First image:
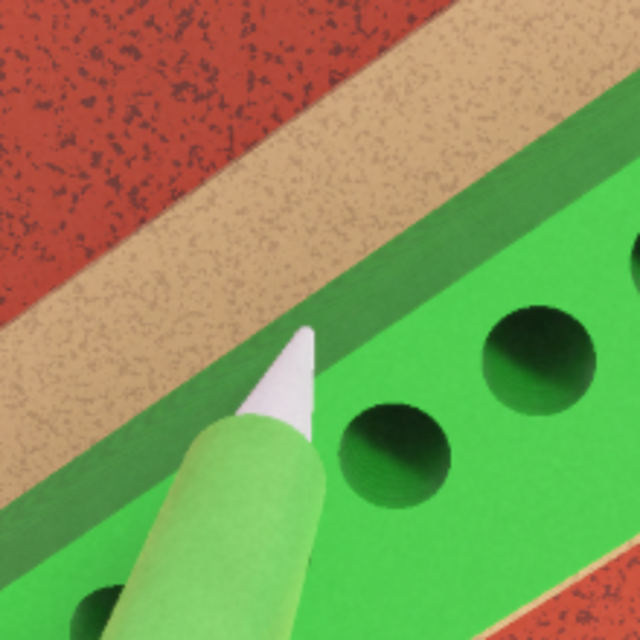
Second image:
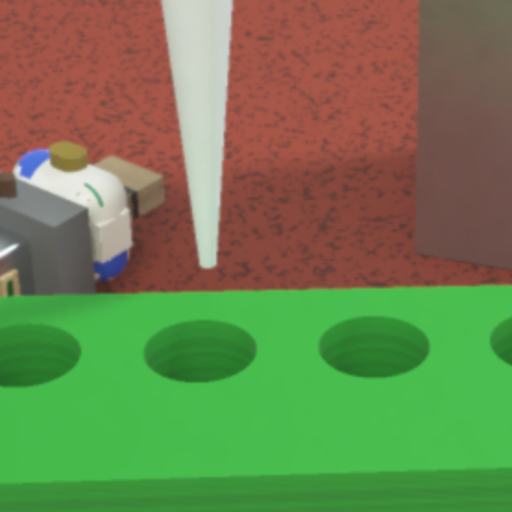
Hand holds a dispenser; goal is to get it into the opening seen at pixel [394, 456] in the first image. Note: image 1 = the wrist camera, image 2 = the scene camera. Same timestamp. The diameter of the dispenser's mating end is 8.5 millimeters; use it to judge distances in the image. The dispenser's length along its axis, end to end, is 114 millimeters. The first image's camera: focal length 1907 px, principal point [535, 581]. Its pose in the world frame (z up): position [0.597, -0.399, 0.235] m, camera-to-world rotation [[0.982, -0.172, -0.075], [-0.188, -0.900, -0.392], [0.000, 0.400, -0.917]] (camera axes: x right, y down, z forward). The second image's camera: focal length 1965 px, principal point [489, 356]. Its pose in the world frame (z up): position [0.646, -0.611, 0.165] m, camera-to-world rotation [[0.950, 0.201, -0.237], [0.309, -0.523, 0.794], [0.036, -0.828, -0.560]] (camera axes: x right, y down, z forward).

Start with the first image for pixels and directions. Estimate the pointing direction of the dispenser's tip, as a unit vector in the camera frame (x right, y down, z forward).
[-0.01, -0.40, 0.92]
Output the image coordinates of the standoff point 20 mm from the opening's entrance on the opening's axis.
[379, 530]
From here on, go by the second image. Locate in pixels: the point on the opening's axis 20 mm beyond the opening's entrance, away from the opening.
[190, 177]
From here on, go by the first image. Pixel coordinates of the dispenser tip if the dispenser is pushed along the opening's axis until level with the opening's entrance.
[306, 332]
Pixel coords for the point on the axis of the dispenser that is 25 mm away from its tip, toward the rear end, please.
[277, 416]
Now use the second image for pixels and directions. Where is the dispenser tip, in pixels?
[207, 263]
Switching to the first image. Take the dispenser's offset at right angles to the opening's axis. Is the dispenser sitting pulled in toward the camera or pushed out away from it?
Pulled in toward the camera, 9.9 mm.
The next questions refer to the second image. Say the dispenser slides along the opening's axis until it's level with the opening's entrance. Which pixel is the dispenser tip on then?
[208, 271]
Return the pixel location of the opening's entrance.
[200, 350]
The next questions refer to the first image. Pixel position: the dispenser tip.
[305, 335]
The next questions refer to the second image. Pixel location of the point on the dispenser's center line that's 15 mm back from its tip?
[202, 140]
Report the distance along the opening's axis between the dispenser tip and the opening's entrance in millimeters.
0.9 mm
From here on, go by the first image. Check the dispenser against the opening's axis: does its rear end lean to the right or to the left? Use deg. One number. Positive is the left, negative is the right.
-1
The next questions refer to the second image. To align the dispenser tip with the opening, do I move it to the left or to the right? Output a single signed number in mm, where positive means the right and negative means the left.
-1.3
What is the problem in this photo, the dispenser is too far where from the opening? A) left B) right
B
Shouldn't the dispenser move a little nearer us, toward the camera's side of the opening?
Yes
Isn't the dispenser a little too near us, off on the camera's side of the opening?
No
